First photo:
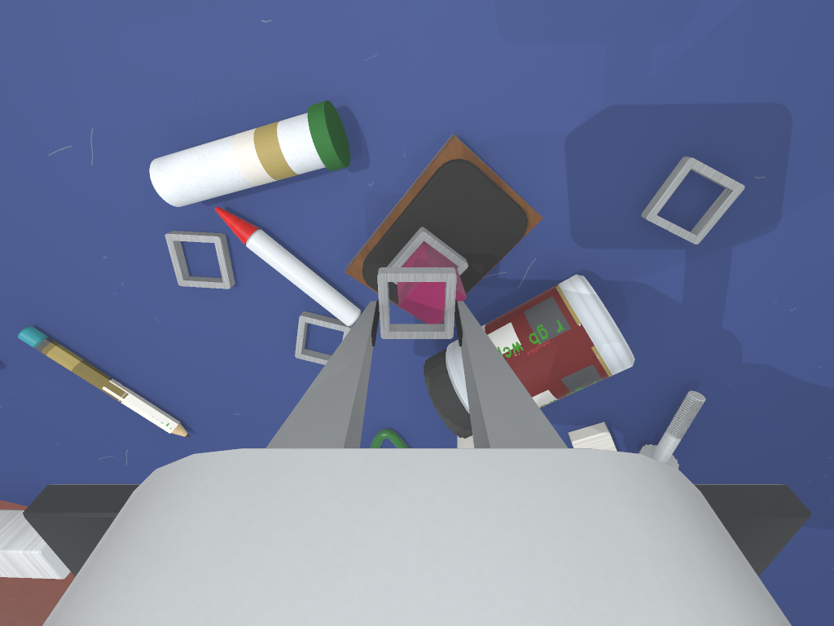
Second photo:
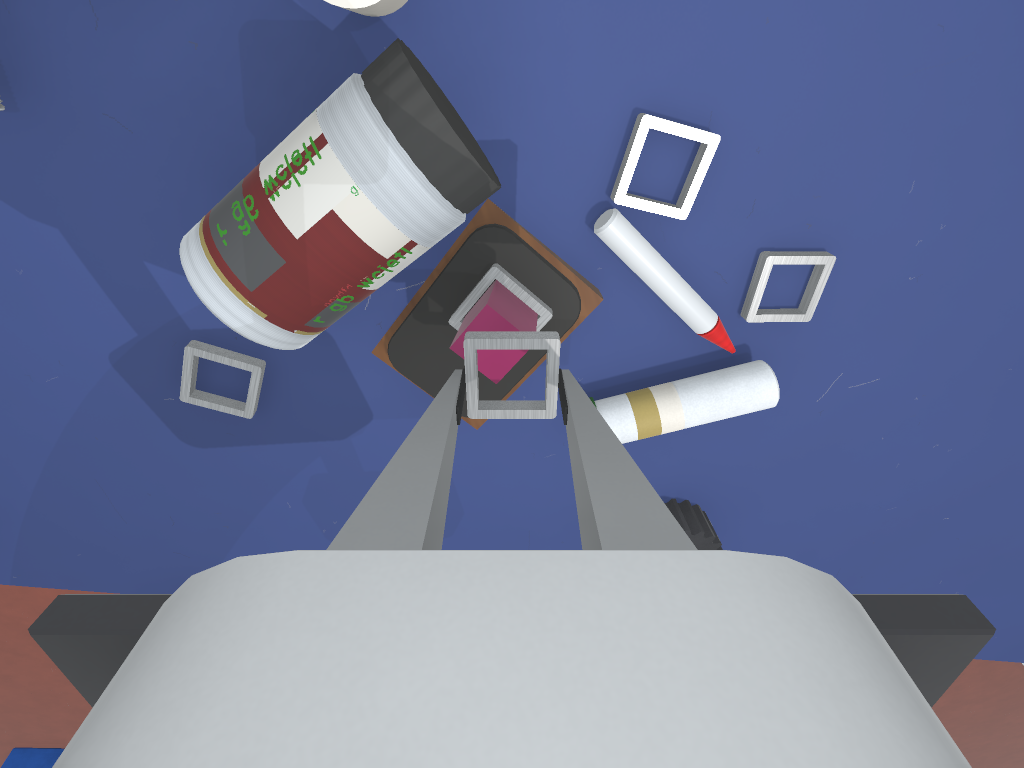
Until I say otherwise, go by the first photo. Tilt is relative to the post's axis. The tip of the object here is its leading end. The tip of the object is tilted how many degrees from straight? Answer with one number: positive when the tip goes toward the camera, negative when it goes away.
-5°
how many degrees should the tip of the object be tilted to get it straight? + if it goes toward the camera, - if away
+5°
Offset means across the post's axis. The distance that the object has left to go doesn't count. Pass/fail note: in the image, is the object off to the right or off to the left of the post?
Off to the left
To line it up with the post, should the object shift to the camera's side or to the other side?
the other side
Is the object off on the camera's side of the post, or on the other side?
the camera's side
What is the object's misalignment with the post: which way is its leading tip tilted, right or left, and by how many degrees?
Right, 4 degrees
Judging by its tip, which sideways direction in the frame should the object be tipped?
Left
